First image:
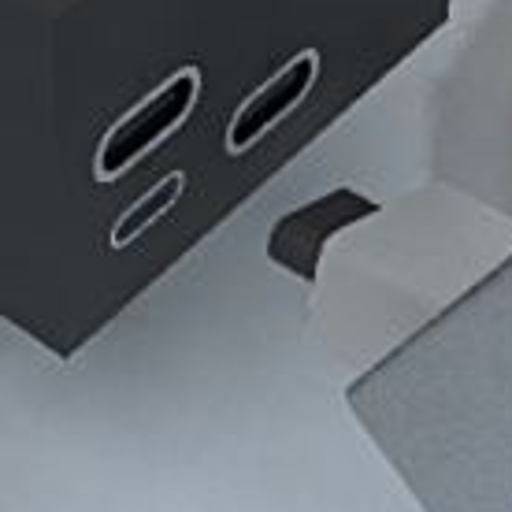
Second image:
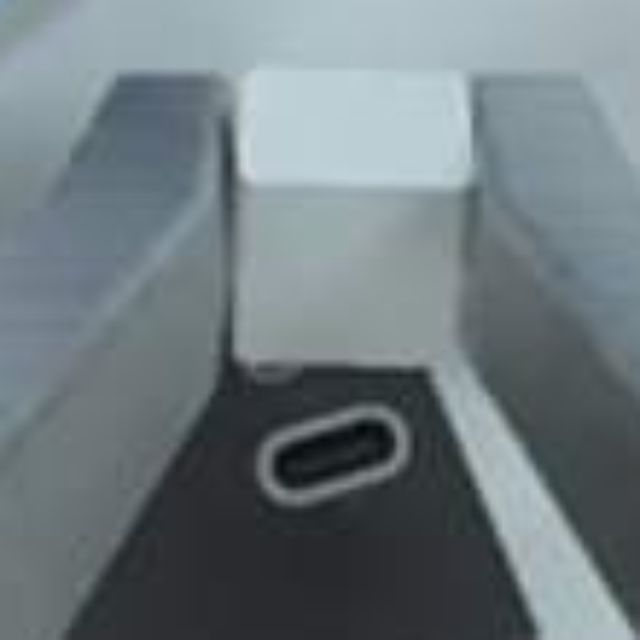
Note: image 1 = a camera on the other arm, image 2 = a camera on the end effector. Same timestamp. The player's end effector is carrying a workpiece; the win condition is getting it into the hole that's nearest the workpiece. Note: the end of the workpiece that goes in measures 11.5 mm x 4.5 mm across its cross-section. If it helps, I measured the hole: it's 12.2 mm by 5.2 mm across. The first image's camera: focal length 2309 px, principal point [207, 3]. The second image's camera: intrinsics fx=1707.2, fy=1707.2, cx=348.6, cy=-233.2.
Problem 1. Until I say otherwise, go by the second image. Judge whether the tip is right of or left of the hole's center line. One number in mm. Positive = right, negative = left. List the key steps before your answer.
Tip at [336, 348], hole at [333, 454]
Gap along the axis ≈ 18.0 mm
Pushed straight in, it lands at [334, 456]
Its miss has a component of 1.2 px right
Scale that way ≈ 10.82 px/mm
Offset = 1.2 / 10.82 = 0.1 mm
So: 0.1
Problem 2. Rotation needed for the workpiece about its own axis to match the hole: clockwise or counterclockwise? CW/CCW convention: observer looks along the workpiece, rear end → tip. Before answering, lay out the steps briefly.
Across its tip, its midline runs from [270, 346] to [402, 350]
Matched to the hole, that would run from [273, 367] to [398, 329]
So it's rolled about 19° clockwise
So: counterclockwise
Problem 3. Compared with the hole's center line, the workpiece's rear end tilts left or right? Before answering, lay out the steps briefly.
Tip at [336, 348]
30 mm back along its center line: [353, 151]
If it were straight, that would be at [340, 124]
The difference has a component of 14.1 px right
At about 13.52 px/mm, that's 14.1 / 13.52 = 1.0 mm
Its rear end leans asin(1.0 / 30) = 2° that way, so its tip points left
So: right
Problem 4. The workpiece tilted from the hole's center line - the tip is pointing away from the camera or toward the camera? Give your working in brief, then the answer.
If it were straight, the workpiece would be seen about 32° from end-on
It's seen about 27° from end-on
Its rear end leans 32 - 27 = 5° toward the camera, so its tip points away from the camera
So: away
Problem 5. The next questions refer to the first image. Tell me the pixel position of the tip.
[307, 222]
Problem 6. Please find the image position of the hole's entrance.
[147, 123]
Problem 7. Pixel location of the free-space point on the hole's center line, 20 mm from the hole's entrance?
[326, 235]
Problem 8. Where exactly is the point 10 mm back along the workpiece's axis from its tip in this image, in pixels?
[402, 275]
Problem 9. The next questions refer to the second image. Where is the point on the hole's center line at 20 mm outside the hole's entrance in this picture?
[335, 332]
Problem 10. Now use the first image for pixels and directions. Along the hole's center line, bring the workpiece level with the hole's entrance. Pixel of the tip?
[147, 121]
